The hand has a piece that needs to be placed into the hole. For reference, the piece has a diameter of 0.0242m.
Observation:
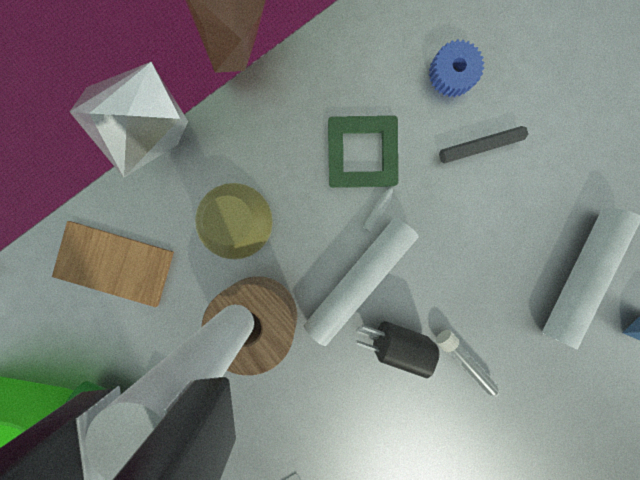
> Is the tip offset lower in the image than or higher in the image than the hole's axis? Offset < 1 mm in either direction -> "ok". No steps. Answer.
higher

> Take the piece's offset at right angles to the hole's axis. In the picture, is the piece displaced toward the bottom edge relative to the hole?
No
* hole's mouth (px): (243, 328)
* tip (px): (235, 322)
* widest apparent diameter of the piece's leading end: 37 px
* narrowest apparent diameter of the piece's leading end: 36 px
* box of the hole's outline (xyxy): [226, 311, 260, 345]
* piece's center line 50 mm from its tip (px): (208, 353)
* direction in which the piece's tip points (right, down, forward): [-0.01, -0.03, 1.00]
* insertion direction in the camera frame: [-0.01, -0.03, 1.00]
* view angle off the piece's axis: 22 degrees
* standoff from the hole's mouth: 17.1 mm
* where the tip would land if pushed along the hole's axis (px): (242, 315)
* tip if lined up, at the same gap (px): (237, 336)
